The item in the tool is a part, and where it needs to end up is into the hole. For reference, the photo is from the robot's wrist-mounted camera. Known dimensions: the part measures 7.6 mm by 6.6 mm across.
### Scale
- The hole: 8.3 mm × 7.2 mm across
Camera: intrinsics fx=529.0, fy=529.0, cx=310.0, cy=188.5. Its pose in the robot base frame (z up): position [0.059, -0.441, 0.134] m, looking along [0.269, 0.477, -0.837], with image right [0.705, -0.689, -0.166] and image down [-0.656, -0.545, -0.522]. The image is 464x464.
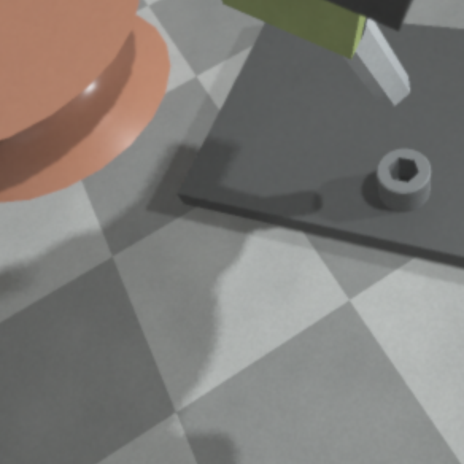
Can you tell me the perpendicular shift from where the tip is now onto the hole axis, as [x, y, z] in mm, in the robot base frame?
[5.2, 2.9, 0.0]
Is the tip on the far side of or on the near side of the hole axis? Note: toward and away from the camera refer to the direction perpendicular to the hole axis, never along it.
near side
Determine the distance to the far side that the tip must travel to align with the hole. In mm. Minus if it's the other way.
+5.8
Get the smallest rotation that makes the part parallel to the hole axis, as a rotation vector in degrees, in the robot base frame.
[7, 19, 0]
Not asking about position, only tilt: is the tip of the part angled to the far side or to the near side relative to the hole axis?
far side
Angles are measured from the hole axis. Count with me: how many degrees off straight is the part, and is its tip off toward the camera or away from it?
9 degrees, away from the camera.
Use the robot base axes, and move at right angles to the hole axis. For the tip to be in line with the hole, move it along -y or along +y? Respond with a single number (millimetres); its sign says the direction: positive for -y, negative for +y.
-2.9
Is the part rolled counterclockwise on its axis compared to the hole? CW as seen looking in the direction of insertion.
no
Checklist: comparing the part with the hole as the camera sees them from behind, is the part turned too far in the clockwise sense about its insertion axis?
Yes
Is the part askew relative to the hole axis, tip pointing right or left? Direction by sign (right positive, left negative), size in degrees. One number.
+18
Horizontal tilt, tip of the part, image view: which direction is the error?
Right
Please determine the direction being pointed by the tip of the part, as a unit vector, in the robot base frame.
[0.32, -0.12, -0.94]
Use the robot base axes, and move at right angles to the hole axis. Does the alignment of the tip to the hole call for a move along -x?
no
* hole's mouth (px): x=403, y=169
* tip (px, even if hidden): x=393, y=90
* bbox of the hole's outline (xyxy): [388, 157, 418, 182]
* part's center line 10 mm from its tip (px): x=375, y=63
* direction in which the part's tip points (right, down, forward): [0.47, 0.34, 0.81]
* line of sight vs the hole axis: 34°
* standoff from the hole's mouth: 37.1 mm
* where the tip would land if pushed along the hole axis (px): x=398, y=188
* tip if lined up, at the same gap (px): x=399, y=68
